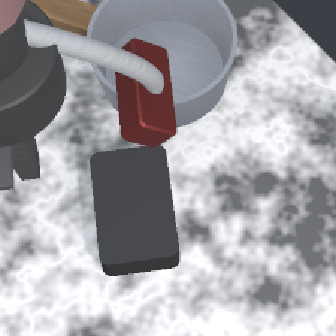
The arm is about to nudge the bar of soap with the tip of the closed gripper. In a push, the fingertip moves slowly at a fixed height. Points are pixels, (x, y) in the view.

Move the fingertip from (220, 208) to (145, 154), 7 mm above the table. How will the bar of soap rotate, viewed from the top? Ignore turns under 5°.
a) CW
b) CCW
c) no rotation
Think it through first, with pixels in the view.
In the view, it goes mostly left.
The center of mass is at (134, 209).
The push's line passes above the center of mass.
Pushing left, above the center of mass, turns it counterclockwise.
Answer: b
